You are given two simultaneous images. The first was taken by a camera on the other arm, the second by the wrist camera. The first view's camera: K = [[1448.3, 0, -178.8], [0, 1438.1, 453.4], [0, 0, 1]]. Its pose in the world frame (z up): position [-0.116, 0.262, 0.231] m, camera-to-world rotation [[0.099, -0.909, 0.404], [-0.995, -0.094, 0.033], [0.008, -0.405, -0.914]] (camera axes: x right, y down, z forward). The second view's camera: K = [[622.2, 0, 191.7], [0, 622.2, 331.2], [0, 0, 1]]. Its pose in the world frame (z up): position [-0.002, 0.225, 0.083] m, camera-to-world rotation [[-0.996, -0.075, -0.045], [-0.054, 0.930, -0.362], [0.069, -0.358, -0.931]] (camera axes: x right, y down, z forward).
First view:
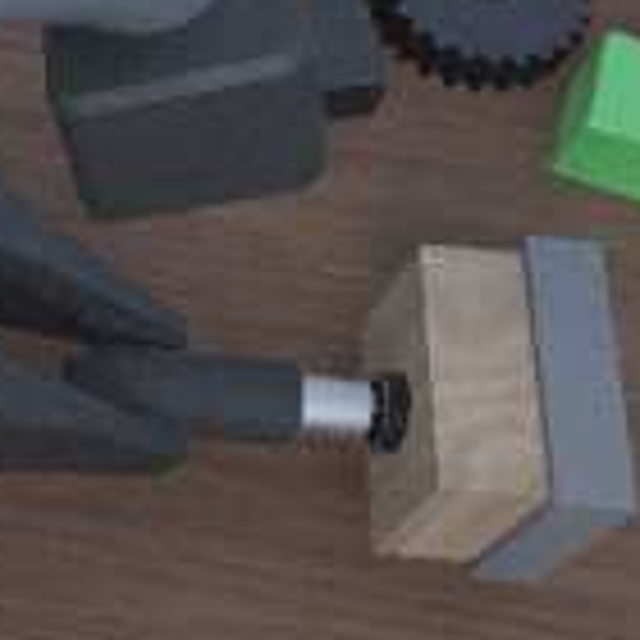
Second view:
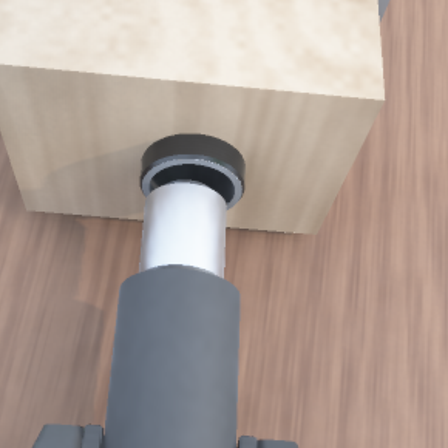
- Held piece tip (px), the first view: [370, 411]
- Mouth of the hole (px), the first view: [374, 411]
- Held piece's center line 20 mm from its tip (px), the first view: [249, 400]
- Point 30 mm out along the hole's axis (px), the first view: [192, 394]
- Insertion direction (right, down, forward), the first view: [1.00, 0.09, -0.03]
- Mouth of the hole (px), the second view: [191, 190]
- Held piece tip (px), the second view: [186, 196]
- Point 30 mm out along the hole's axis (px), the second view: [177, 424]
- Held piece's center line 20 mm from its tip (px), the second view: [176, 342]
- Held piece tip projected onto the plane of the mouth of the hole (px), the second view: [186, 195]
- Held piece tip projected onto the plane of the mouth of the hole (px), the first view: [371, 411]

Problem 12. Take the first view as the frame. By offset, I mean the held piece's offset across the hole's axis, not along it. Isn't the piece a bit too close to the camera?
No
